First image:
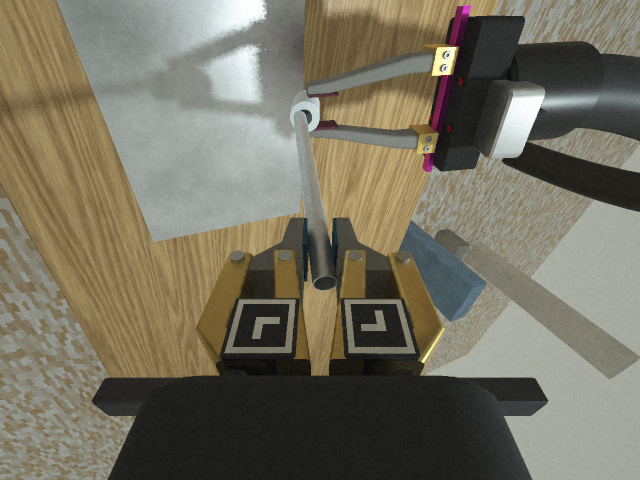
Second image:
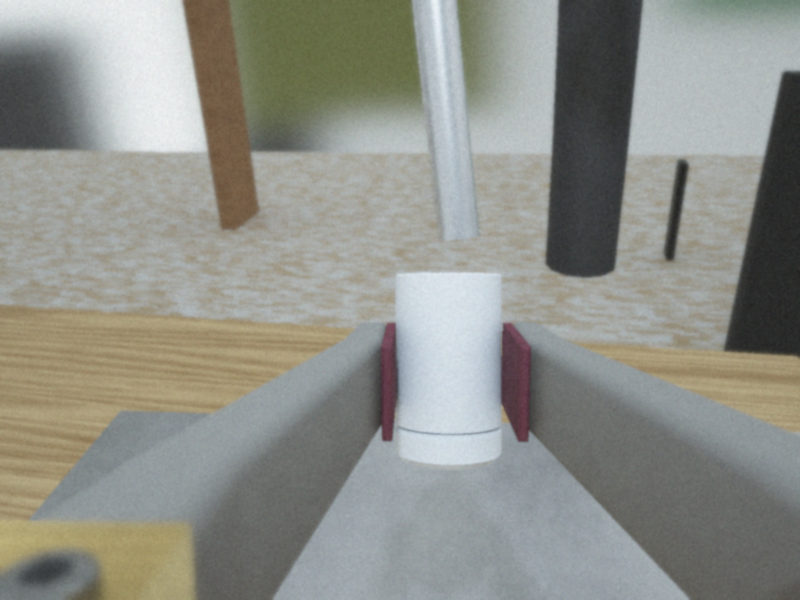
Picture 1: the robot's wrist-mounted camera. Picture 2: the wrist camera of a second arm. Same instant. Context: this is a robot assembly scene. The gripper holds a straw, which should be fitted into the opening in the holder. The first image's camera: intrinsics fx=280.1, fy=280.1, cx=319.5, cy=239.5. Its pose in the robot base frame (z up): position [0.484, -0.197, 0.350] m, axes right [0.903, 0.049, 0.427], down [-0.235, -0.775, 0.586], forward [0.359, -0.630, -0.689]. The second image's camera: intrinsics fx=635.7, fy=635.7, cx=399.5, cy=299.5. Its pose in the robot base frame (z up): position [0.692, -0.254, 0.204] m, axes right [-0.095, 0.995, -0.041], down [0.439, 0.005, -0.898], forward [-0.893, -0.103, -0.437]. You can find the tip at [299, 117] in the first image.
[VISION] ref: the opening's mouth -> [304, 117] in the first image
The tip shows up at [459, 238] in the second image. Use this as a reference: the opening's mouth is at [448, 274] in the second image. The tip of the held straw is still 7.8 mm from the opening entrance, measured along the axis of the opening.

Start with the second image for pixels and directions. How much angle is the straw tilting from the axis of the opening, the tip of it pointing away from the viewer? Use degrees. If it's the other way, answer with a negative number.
6.6
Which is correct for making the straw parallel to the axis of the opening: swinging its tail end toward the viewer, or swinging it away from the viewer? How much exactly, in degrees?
Away, 6.6°
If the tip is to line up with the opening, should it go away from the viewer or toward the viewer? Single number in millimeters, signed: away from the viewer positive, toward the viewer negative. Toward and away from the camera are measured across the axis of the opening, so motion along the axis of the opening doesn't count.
-3
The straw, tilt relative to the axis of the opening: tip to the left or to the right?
Right
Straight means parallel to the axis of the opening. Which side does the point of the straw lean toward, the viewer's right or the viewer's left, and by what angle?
The viewer's right, 6.1°
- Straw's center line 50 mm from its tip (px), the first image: [305, 151]
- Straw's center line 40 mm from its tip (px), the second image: [438, 45]
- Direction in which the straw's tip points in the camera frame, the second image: [0.12, 0.99, 0.12]
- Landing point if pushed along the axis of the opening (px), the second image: [458, 274]
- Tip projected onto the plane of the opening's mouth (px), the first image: [300, 114]
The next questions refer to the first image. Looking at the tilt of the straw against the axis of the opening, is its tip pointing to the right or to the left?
Left
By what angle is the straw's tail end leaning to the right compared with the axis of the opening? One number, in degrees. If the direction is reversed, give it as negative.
7.6
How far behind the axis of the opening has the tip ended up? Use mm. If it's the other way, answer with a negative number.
-2
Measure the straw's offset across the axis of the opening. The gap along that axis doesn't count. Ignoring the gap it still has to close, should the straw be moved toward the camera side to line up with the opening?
No
